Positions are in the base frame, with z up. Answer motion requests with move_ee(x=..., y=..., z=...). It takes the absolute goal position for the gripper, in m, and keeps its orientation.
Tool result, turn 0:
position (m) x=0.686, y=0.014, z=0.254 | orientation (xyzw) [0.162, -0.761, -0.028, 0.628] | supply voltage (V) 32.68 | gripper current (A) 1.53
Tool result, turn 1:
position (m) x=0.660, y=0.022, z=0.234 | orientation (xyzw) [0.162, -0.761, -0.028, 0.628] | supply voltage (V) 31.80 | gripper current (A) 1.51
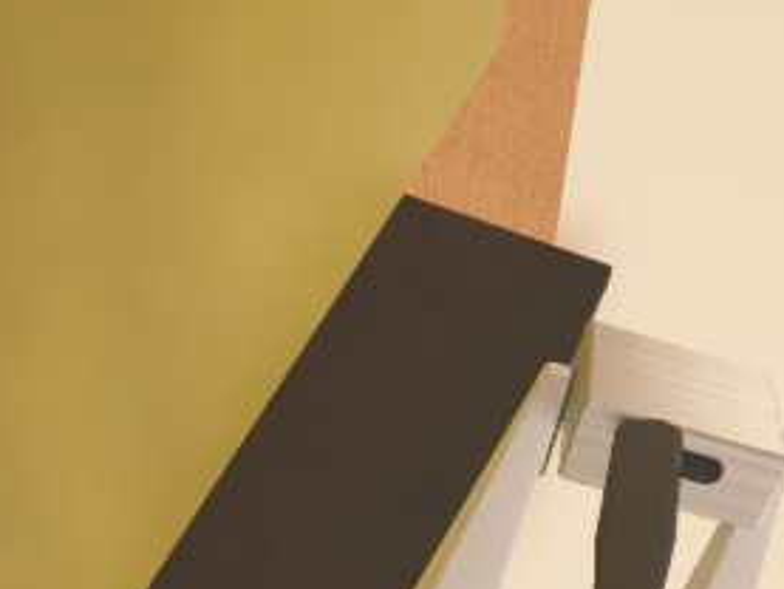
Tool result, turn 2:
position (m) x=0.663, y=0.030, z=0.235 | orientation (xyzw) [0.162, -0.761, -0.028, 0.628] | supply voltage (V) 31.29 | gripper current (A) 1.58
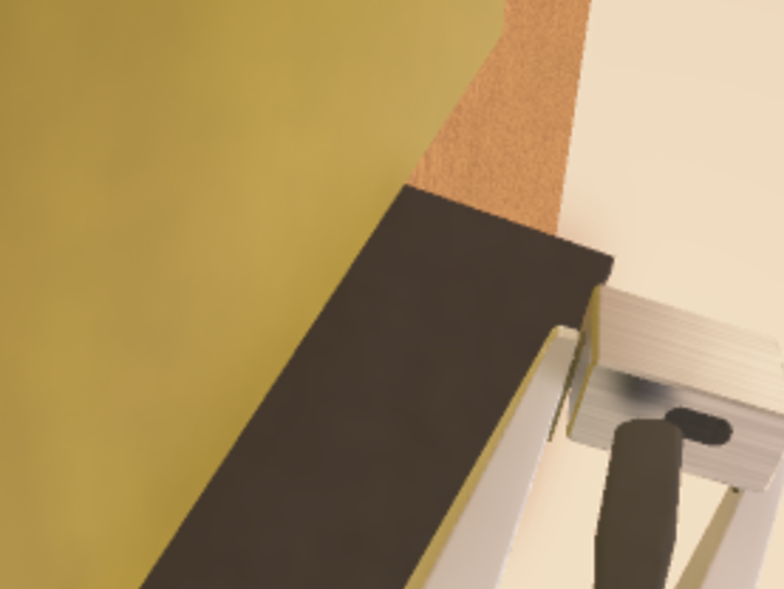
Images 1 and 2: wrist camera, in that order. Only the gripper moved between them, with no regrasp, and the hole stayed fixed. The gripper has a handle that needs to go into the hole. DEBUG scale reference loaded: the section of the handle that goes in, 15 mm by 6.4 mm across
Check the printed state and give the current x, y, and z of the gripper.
x=0.663, y=0.030, z=0.235
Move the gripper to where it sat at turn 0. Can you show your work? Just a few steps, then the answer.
Now at x=0.663, y=0.030, z=0.235
Move by x=0.023, y=-0.016, z=0.019
x: 0.663 + 0.023 = 0.686
y: 0.030 - 0.016 = 0.014
z: 0.235 + 0.019 = 0.254
Final answer: move_ee(x=0.686, y=0.014, z=0.254)
